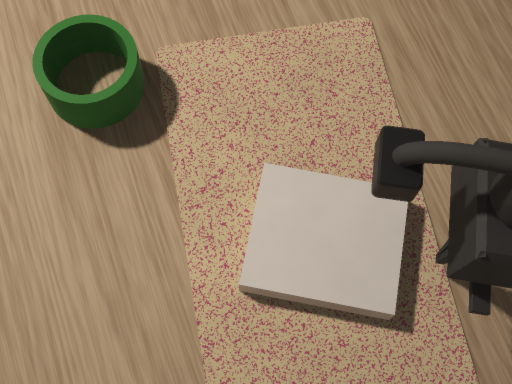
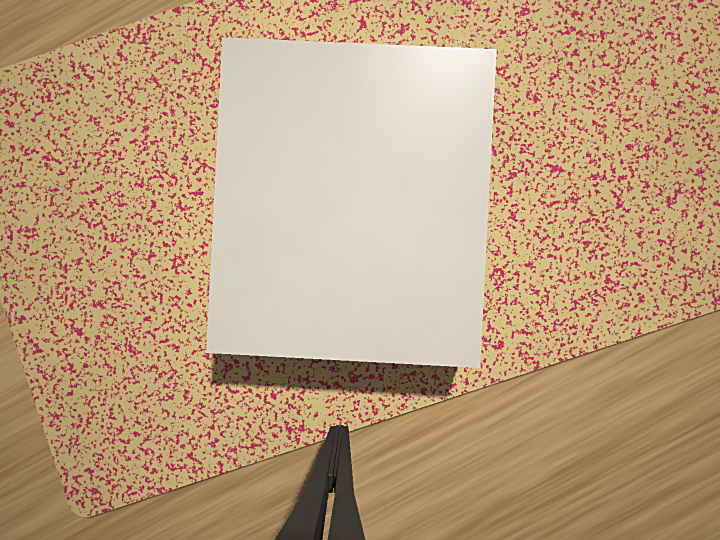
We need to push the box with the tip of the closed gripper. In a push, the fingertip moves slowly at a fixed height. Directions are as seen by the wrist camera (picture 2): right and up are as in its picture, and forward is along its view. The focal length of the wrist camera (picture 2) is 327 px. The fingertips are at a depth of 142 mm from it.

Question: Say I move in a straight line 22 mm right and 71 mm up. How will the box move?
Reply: It slides, and turns counterclockwise by about 10° (seen from above).

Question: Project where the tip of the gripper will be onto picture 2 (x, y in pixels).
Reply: (390, 268)

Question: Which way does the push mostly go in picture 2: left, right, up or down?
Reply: up
